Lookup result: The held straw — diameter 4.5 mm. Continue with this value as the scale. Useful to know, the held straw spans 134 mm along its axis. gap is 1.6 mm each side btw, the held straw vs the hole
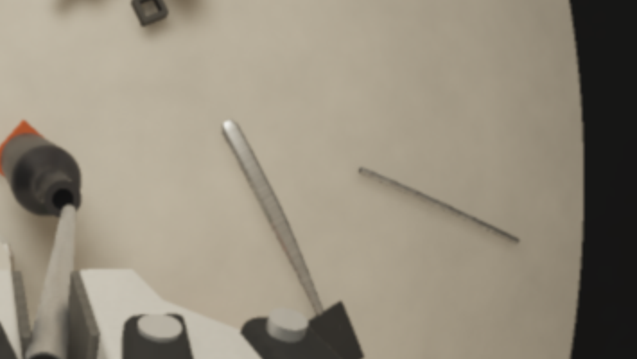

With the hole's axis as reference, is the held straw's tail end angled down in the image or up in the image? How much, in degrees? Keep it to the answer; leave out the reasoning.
4 degrees up

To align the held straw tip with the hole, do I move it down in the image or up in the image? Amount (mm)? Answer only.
1.0 mm up

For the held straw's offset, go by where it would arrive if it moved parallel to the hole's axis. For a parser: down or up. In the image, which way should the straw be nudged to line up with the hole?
up

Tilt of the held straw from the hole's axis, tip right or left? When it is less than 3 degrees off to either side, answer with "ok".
right
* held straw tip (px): (68, 212)
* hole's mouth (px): (63, 199)
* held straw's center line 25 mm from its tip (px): (67, 223)
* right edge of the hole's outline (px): (73, 199)
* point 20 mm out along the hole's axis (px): (72, 210)

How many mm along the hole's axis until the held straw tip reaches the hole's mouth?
Can't tell exactly from nearly end-on: about 2 to 24 mm. A side view would settle it.
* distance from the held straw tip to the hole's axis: 1.4 mm
